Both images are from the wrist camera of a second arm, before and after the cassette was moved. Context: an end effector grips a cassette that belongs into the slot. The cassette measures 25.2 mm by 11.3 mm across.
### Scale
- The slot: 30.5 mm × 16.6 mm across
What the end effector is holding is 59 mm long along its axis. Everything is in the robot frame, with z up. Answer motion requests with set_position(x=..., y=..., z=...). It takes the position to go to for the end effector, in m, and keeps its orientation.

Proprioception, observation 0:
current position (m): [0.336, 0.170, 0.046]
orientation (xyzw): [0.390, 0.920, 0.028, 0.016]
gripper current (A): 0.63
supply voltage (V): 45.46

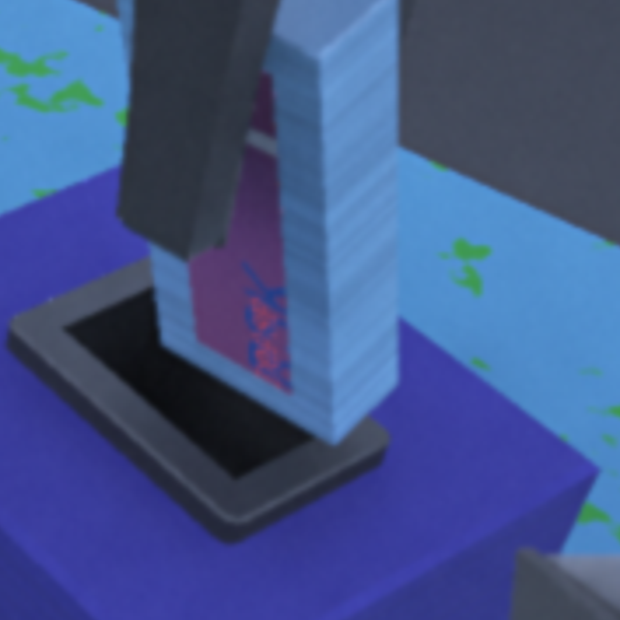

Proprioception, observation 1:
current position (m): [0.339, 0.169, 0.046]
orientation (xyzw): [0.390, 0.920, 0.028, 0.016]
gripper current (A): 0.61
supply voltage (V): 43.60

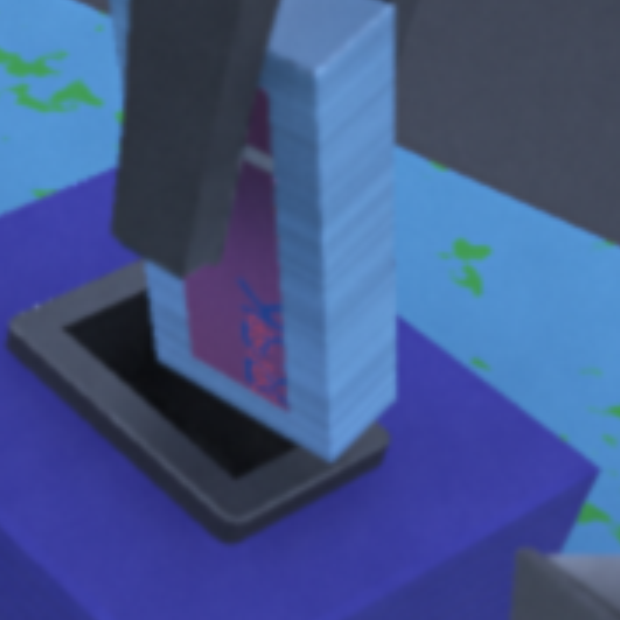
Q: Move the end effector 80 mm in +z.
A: set_position(x=0.339, y=0.169, z=0.126)
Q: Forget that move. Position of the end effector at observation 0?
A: [0.336, 0.170, 0.046]
